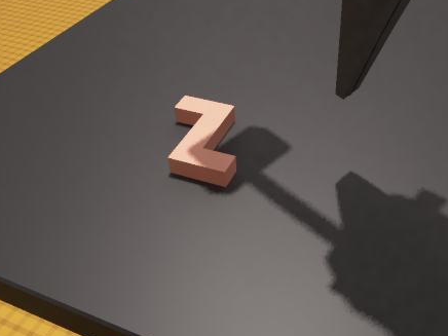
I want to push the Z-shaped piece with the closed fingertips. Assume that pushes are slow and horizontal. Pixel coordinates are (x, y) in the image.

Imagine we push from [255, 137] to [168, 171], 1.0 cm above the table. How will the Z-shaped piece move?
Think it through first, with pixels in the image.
In the image, it goes mostly left.
The center of mass is at [203, 137].
The push's line passes below the center of mass.
Pushing left, below the center of mass, turns it clockwise.
Answer: It slides, and turns clockwise by about 35° (seen from above).
